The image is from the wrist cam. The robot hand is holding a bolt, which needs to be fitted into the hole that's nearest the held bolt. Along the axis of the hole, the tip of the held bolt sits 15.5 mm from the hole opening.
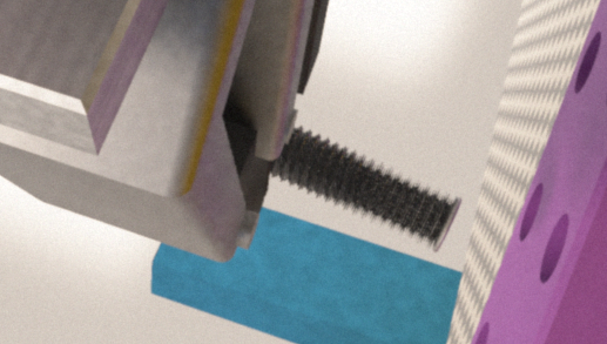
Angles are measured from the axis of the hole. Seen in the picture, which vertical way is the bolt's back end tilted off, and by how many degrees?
Up, 7°

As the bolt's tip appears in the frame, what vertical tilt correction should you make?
Tip tilted up

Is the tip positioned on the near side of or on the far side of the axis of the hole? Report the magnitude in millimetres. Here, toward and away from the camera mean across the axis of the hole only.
3 mm to the far side

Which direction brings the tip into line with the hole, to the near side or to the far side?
Near side

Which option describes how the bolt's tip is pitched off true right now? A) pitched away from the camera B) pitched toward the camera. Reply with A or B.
B

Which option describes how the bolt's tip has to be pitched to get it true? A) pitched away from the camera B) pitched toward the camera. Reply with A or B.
A

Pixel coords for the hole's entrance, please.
(554, 248)

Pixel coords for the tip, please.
(449, 225)

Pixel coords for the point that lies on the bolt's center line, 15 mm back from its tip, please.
(362, 186)

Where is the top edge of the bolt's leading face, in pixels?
(462, 198)

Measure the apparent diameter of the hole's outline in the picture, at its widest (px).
74

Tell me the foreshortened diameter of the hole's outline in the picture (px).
16

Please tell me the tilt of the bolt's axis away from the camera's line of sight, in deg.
87

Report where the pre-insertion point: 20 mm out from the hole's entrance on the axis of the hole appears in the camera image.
(426, 207)

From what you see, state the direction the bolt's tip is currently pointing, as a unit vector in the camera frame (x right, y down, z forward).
[0.89, 0.42, -0.18]
